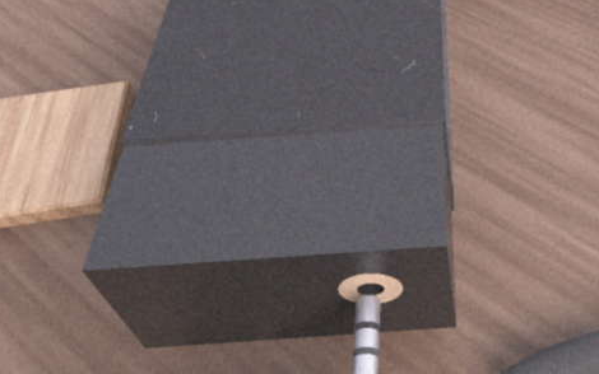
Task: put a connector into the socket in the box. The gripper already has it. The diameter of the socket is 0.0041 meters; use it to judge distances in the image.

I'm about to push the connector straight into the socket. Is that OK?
Yes. It's lined up and straight, so guide it straight in.
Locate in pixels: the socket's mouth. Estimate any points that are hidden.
(370, 289)
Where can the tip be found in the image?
(368, 297)
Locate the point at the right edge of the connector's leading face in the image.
(376, 297)
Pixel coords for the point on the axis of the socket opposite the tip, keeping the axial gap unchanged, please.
(370, 297)
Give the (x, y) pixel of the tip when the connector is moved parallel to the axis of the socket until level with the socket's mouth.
(368, 289)
